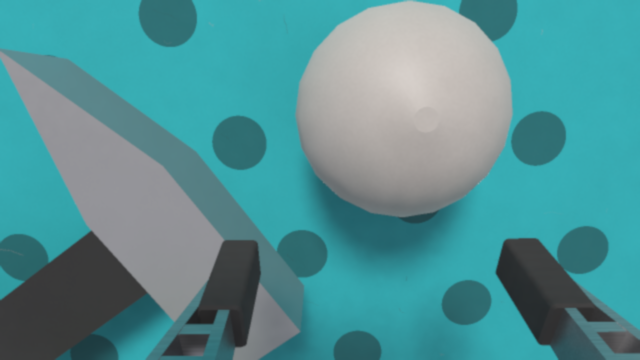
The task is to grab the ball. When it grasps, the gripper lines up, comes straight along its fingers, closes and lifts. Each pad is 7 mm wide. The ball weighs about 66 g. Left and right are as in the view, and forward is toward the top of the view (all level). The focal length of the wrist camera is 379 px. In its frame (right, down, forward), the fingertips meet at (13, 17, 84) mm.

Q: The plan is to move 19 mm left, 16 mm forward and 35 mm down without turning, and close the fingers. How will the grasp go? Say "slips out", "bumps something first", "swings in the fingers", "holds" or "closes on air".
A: bumps something first
